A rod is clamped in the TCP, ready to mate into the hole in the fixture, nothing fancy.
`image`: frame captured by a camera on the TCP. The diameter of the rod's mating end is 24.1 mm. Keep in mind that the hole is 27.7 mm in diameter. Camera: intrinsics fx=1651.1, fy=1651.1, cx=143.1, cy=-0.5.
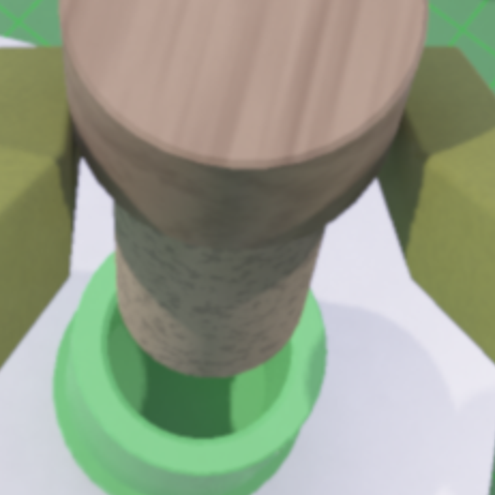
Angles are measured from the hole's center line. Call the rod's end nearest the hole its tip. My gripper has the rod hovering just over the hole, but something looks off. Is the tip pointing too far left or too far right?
Too far right.

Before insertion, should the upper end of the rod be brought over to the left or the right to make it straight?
right

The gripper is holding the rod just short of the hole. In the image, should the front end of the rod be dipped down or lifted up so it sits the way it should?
up

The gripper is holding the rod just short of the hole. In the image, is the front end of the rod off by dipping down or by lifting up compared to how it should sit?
down

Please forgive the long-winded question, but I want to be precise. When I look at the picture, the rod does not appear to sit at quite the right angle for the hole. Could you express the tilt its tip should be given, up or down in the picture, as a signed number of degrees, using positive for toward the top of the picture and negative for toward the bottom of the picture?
+4°

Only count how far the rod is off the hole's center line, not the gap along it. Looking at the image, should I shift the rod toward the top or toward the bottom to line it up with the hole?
Shift it toward the top of the image.

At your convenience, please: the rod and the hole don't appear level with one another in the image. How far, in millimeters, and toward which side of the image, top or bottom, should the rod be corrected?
Toward the top, 0.8 mm

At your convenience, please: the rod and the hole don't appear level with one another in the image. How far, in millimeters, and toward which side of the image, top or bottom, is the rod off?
Toward the bottom, 0.8 mm

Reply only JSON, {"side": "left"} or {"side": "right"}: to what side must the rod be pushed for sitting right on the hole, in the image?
{"side": "right"}

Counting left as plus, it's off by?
2.8 mm

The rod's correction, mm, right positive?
2.8 mm
